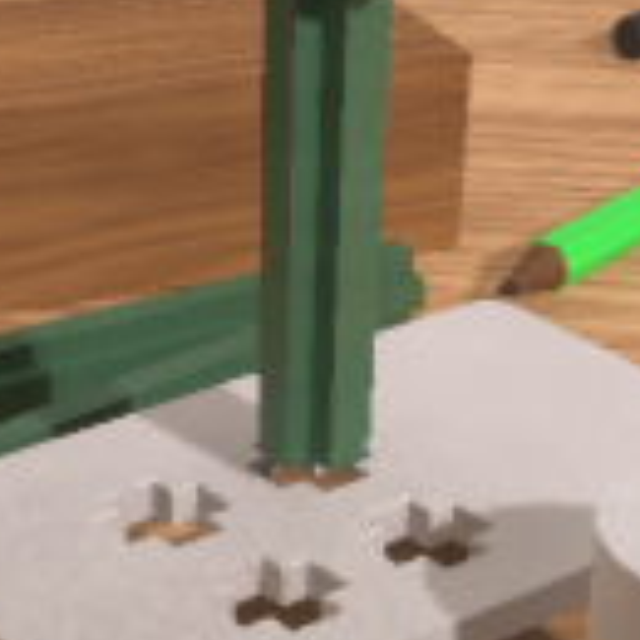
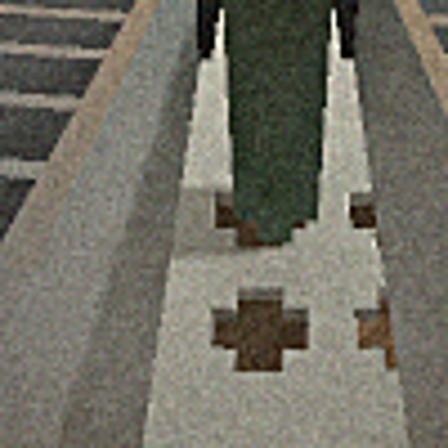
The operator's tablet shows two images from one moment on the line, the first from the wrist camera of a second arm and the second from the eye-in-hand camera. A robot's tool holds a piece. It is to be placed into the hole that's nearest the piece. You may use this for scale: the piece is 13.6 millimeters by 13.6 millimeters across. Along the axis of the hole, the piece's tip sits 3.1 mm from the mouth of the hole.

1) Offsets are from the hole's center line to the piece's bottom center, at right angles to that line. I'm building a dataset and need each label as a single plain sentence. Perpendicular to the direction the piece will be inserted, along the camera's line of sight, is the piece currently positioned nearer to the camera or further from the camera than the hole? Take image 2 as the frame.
It is positioned nearer to the camera.

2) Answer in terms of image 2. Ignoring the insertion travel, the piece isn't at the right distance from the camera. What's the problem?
It's too close to the camera.

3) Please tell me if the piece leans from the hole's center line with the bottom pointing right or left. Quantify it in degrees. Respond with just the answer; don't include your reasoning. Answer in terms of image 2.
0 deg

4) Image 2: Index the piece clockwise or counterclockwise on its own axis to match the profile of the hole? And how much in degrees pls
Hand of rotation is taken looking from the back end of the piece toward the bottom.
0 deg
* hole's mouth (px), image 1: (310, 459)
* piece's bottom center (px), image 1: (314, 449)
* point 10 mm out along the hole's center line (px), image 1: (312, 388)
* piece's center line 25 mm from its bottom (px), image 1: (319, 263)
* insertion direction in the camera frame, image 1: [0.02, 0.82, 0.57]
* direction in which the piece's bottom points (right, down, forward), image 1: [0.02, 0.82, 0.57]
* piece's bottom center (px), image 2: (276, 209)
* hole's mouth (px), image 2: (260, 209)
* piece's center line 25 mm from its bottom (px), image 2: (276, 134)
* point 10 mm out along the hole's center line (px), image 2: (259, 182)
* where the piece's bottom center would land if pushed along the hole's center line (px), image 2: (276, 218)
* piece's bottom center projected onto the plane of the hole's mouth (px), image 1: (313, 471)
